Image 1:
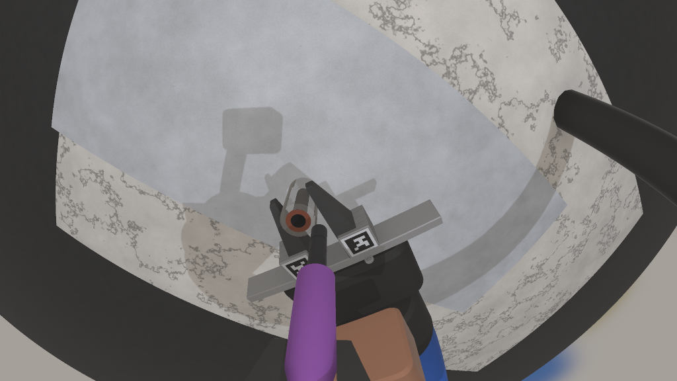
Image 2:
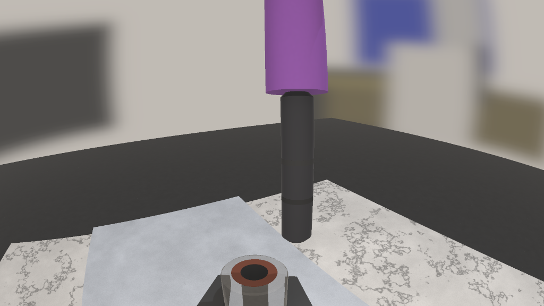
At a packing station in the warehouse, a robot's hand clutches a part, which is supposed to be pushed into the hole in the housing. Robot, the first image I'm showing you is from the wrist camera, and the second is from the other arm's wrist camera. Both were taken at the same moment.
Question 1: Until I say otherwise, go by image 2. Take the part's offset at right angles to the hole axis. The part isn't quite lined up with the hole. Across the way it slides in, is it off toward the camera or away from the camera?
toward

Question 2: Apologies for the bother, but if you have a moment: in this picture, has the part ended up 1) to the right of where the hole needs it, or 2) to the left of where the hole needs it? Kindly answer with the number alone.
1

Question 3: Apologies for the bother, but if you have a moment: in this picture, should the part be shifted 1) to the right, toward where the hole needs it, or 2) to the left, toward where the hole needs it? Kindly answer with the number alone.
2

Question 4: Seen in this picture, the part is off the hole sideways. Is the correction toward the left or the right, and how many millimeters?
Toward the left, 9.5 mm
